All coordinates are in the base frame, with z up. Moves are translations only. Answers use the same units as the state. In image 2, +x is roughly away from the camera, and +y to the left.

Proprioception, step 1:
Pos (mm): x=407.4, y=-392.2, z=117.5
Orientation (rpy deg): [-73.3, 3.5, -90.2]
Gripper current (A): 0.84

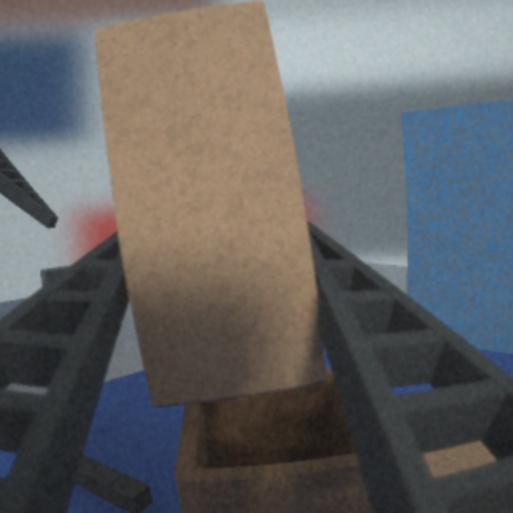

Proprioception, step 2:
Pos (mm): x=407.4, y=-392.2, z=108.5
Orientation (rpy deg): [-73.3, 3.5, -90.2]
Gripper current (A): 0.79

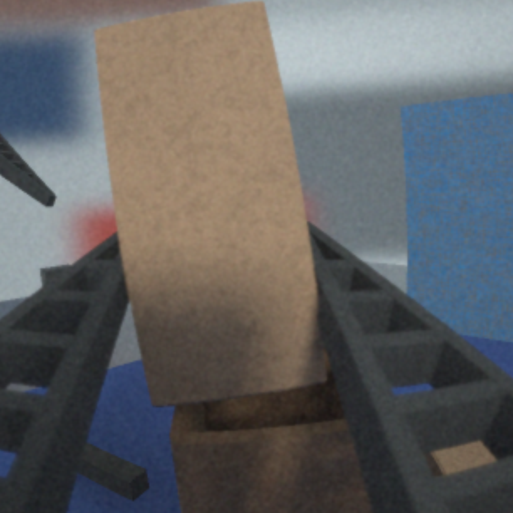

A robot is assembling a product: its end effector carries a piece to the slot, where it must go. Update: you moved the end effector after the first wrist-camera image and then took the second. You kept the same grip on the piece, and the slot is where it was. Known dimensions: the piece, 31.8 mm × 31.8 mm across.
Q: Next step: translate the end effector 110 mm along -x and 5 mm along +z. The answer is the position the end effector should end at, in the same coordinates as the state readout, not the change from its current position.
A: x=297.4, y=-392.2, z=113.5
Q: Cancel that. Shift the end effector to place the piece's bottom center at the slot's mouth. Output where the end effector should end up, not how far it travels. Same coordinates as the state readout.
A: x=409.1, y=-400.9, z=103.5
